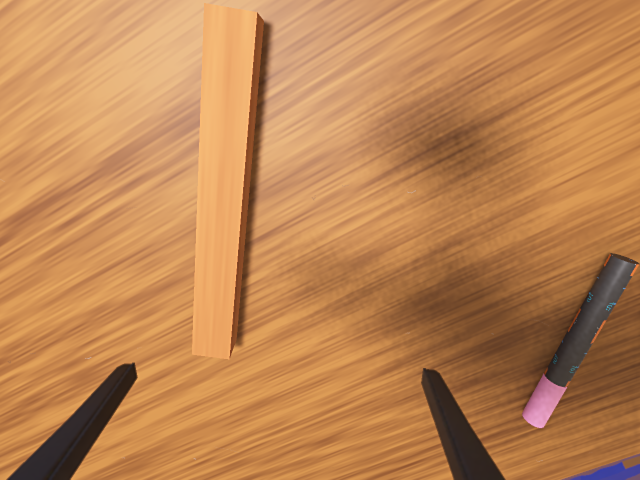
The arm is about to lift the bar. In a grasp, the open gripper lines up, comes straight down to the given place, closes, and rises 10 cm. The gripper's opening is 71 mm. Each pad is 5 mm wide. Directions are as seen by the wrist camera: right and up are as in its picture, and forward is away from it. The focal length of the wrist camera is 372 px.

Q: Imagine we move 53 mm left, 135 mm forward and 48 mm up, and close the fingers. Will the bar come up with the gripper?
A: Yes

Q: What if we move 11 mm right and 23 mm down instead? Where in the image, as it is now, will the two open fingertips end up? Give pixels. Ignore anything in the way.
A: (179, 463) and (465, 469)

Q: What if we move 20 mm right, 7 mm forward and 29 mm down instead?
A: (225, 469) and (491, 474)

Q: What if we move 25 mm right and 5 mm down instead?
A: (235, 391) and (521, 396)
